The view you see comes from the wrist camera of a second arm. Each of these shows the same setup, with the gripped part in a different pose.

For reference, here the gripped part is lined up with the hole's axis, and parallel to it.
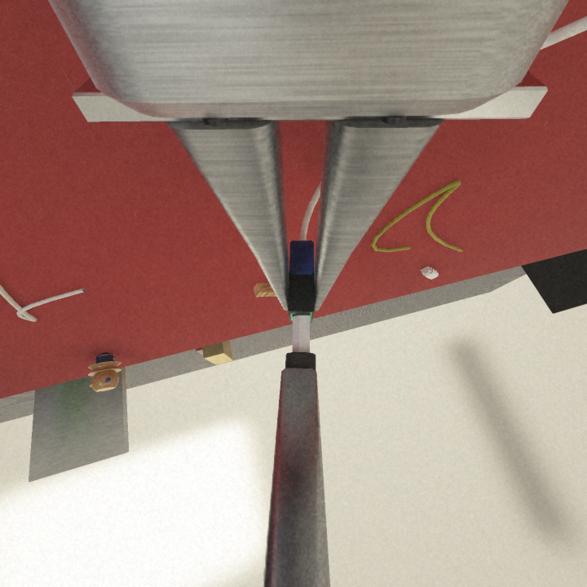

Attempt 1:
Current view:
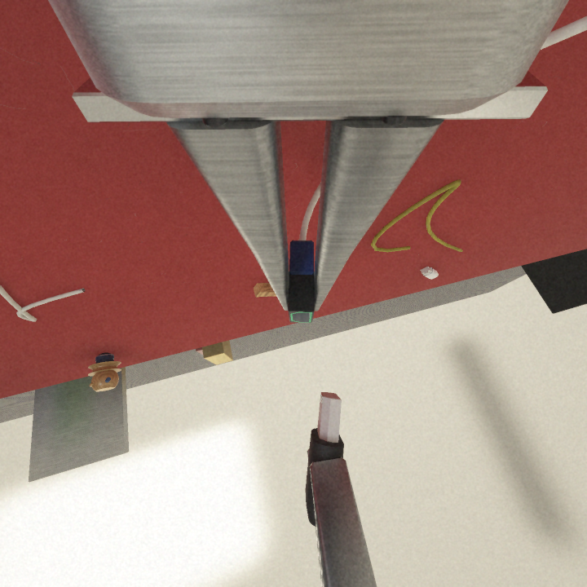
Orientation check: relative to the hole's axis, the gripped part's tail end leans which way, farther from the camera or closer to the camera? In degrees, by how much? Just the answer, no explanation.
farther, 7°

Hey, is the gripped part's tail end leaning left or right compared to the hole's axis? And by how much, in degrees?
left, 6°

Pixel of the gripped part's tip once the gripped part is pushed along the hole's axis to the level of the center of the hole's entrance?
[328, 320]

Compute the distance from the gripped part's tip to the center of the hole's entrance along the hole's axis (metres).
0.0370 m

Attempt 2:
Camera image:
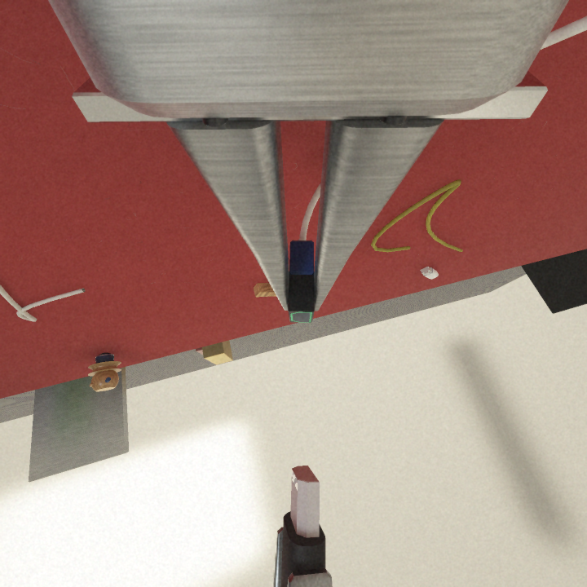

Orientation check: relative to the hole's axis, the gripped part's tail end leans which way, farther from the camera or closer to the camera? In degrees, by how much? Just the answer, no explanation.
farther, 4°

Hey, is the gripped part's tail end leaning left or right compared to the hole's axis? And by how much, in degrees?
left, 1°

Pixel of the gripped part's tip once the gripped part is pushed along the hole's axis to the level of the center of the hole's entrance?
[304, 316]

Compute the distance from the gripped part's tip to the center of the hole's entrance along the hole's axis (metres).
0.0676 m

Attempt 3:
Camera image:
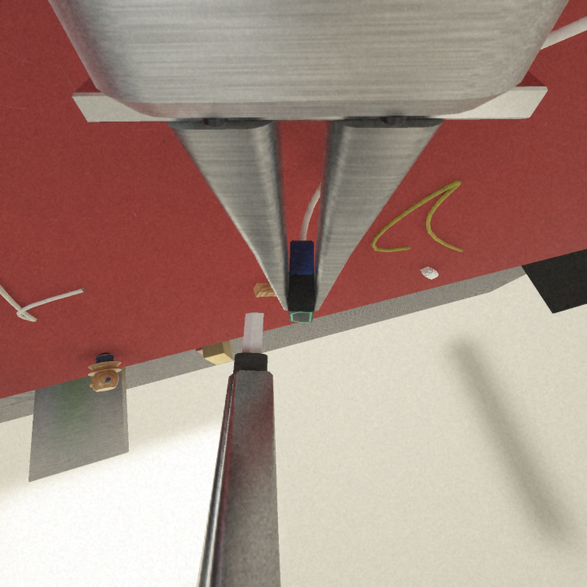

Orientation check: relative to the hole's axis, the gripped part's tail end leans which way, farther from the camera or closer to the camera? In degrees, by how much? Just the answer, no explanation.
0°

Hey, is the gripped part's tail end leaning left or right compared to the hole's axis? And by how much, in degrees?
0°

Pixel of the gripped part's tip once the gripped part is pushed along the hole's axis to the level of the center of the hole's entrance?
[255, 311]

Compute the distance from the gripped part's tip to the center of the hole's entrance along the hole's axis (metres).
0.0031 m

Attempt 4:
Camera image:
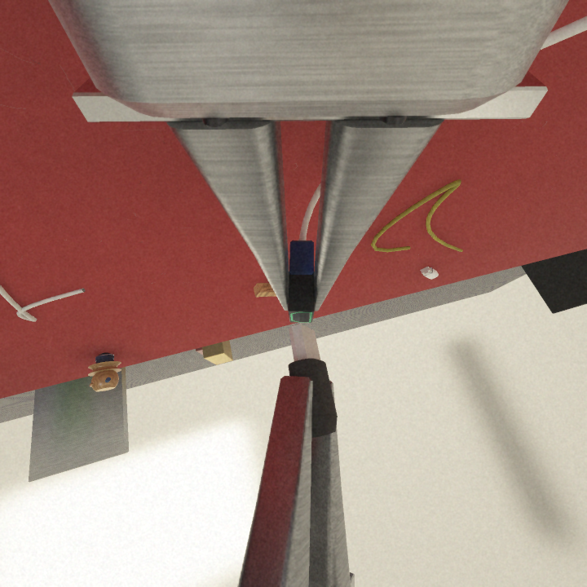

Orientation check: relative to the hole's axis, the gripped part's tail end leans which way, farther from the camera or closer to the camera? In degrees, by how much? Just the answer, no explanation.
closer, 5°

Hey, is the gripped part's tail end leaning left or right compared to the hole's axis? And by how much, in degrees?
right, 11°

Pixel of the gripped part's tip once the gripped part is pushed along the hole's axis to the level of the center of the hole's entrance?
[300, 320]

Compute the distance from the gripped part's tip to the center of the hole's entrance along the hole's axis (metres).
0.0048 m

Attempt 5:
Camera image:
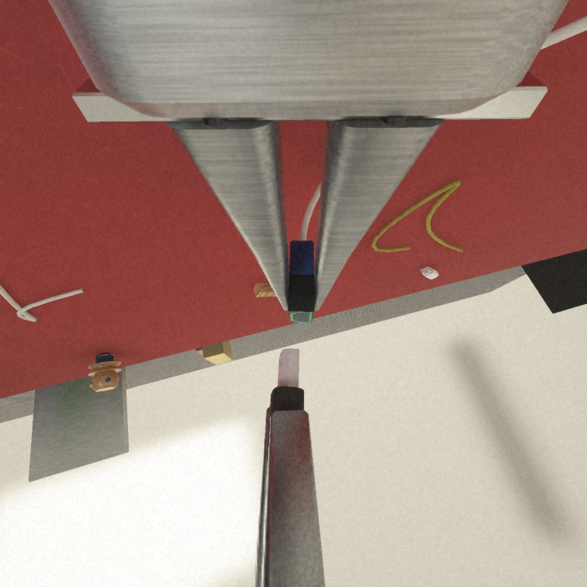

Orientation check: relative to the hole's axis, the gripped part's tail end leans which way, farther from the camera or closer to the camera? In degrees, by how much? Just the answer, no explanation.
closer, 11°

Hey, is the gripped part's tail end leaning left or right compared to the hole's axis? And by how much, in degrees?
left, 1°

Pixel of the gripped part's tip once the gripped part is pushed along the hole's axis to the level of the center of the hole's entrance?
[289, 319]

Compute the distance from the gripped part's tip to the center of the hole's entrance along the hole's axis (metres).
0.0181 m

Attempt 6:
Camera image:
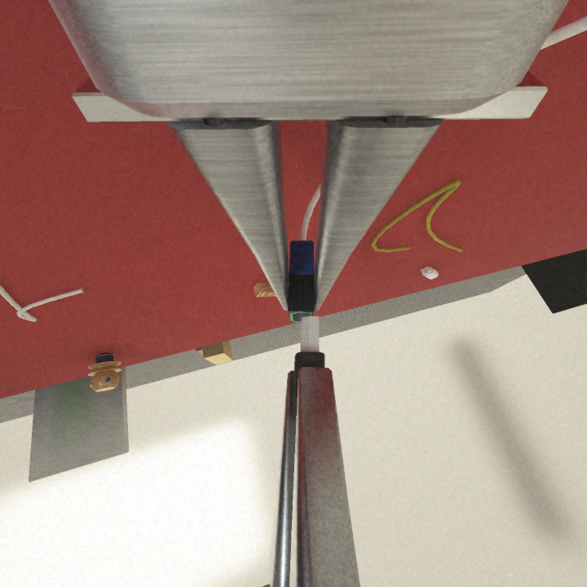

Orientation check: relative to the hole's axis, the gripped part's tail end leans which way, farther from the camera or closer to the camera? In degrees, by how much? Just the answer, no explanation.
0°

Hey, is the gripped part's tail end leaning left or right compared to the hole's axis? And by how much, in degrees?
0°

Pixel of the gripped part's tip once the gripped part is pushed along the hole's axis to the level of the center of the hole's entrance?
[309, 319]

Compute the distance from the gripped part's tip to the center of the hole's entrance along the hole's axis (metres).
0.0002 m

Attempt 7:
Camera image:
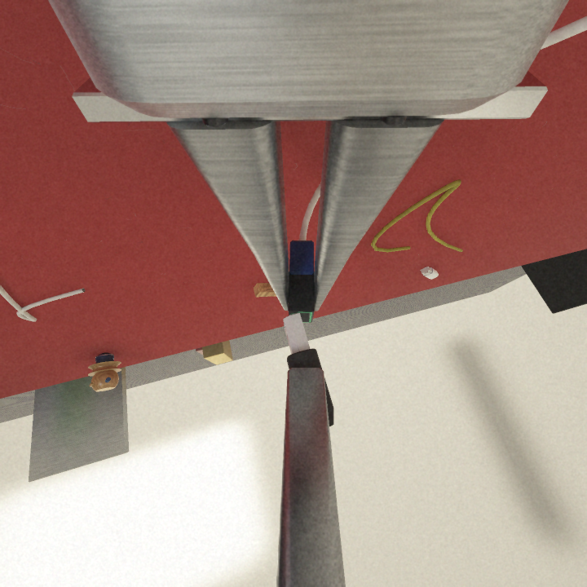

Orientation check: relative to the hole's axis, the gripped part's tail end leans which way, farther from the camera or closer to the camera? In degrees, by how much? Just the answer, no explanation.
closer, 1°

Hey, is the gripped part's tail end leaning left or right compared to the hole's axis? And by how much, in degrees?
right, 16°

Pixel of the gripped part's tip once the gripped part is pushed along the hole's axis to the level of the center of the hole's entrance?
[291, 316]

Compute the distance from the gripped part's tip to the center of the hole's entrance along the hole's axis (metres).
0.0019 m
